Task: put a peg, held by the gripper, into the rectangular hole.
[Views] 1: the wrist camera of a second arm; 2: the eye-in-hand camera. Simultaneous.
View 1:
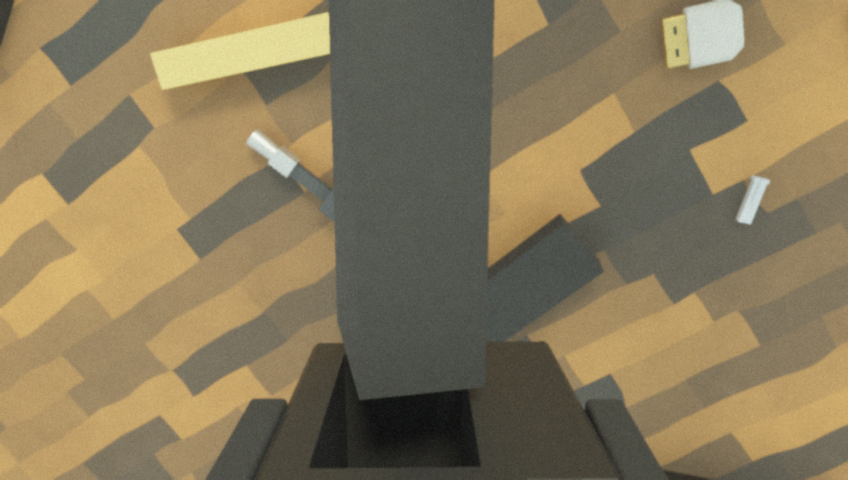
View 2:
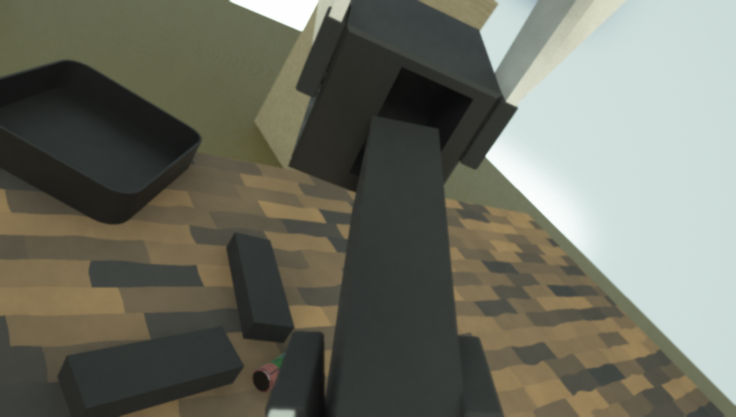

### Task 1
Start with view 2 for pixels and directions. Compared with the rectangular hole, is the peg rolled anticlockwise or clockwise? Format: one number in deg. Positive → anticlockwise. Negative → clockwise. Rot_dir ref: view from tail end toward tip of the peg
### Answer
13
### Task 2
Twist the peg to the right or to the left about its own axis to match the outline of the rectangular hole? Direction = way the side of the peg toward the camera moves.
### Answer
right
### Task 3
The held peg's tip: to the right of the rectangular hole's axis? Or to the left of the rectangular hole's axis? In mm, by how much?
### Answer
left, 5 mm
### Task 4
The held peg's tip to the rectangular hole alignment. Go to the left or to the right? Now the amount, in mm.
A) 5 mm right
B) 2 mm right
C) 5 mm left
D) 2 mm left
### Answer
A
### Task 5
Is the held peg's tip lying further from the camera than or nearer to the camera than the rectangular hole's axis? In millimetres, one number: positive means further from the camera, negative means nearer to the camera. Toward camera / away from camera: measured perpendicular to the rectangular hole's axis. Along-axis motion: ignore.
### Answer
11
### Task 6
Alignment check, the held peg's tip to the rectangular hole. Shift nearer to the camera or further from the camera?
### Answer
nearer
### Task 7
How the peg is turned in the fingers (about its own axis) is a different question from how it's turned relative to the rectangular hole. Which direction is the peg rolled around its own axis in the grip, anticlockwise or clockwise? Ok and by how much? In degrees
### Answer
clockwise, 11°
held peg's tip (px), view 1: (401, 349)
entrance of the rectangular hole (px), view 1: (399, 399)
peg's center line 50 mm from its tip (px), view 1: (399, 83)
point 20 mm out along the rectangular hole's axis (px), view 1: (397, 291)
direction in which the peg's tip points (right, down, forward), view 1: [0.00, 0.98, 0.21]
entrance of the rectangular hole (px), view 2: (407, 137)
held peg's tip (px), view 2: (392, 172)
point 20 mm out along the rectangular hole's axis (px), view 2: (408, 170)
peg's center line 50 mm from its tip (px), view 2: (387, 277)
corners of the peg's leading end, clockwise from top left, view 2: (372, 115), (438, 128), (410, 222), (351, 211)
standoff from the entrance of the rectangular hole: 5 mm
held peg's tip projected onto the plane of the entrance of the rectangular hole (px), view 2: (392, 165)
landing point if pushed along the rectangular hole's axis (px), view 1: (401, 372)
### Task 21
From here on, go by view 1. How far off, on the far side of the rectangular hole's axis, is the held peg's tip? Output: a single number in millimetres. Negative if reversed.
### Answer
12
